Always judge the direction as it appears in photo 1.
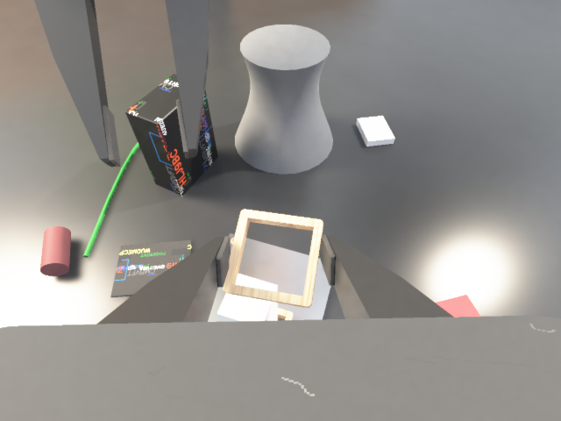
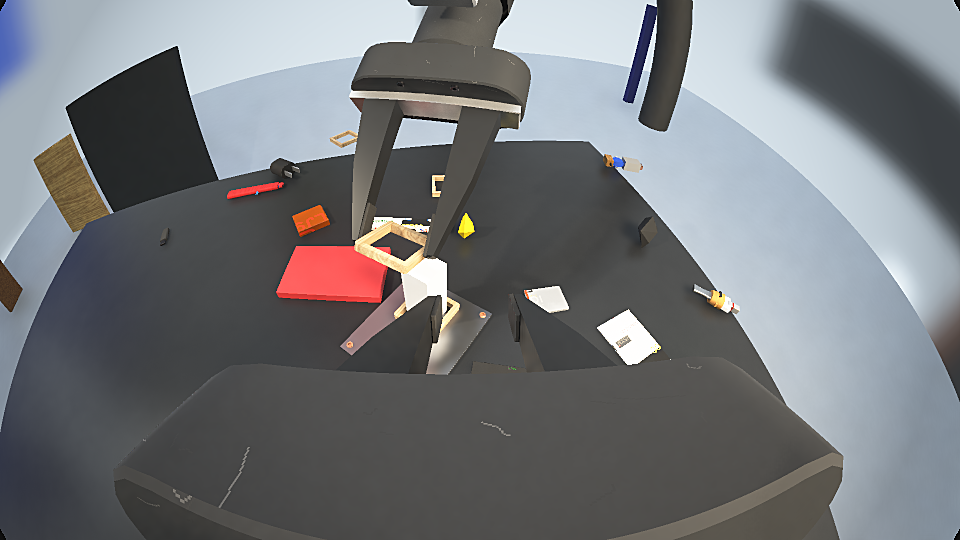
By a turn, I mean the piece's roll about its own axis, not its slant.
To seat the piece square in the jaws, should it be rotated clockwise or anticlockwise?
Anticlockwise
